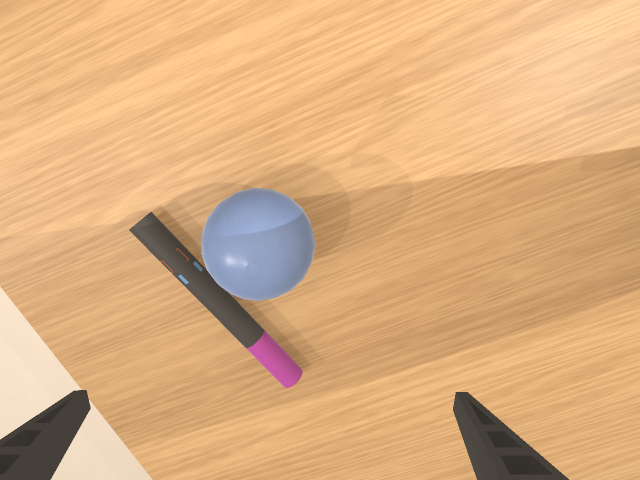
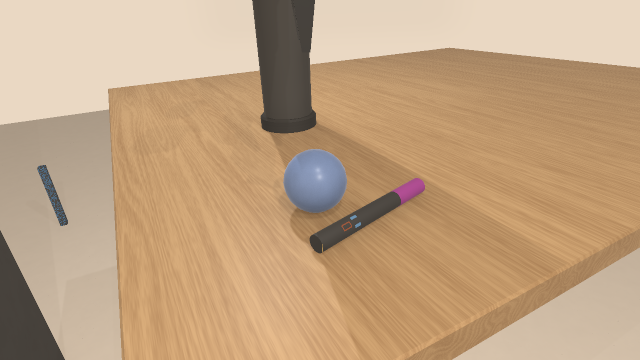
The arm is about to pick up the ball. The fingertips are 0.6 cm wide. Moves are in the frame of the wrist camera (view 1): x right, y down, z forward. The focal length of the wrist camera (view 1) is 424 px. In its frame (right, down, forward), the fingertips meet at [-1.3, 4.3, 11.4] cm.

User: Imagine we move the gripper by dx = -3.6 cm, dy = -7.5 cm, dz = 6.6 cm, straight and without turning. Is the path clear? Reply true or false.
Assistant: true
